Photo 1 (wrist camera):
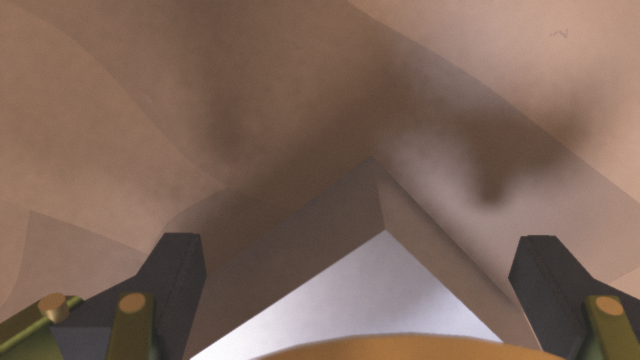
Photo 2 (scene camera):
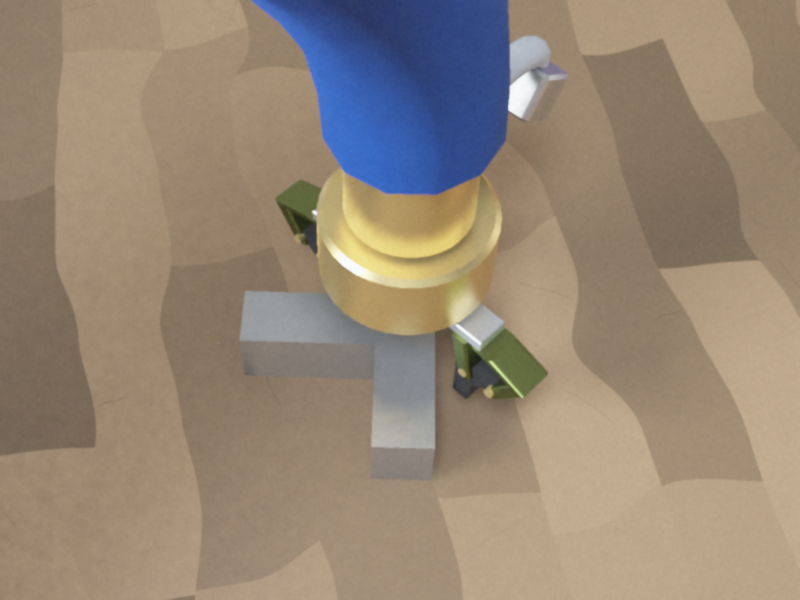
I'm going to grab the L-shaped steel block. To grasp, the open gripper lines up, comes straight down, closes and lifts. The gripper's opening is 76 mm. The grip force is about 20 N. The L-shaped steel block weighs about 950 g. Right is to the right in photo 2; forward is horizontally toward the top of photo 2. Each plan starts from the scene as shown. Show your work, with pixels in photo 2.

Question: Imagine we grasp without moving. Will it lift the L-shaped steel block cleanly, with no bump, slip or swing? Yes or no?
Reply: Open fingertips: (345, 284) and (462, 378)
Their height above the table: 19 mm
Way in: clear.
The fingers overlap it by 13 mm from their tips.
They meet a corner or a slope.
That's too steep for friction to hold.
Answer: No

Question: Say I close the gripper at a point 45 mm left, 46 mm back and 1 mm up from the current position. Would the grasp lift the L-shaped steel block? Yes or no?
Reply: Open fingertips: (244, 362) and (362, 467)
Their height above the table: 20 mm
Way in: a finger hits the L-shaped steel block at (250, 341).
Answer: No
